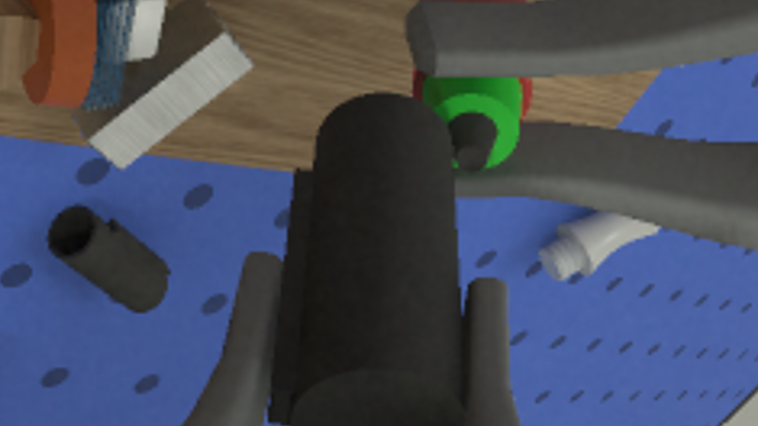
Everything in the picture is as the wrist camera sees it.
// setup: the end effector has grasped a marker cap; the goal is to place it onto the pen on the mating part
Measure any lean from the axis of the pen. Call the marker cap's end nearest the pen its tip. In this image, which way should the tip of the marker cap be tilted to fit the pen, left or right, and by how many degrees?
Right, 3 degrees

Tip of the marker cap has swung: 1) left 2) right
1

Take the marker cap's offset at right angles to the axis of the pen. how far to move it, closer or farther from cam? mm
farther, 2 mm

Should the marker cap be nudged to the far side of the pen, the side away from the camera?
Yes

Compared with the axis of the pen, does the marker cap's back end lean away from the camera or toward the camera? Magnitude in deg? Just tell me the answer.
0°

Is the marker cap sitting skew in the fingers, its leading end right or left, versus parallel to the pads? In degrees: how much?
3° left
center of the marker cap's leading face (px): [383, 147]
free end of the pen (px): [471, 159]
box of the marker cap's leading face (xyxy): [315, 91, 452, 201]
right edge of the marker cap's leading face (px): [452, 149]
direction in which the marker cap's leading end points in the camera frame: [-0.05, -0.53, 0.85]

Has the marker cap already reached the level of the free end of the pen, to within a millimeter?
yes
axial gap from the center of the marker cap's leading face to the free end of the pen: 1 mm
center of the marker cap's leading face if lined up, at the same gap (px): [471, 163]
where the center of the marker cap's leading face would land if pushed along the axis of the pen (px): [384, 144]
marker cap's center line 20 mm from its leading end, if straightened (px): [373, 248]
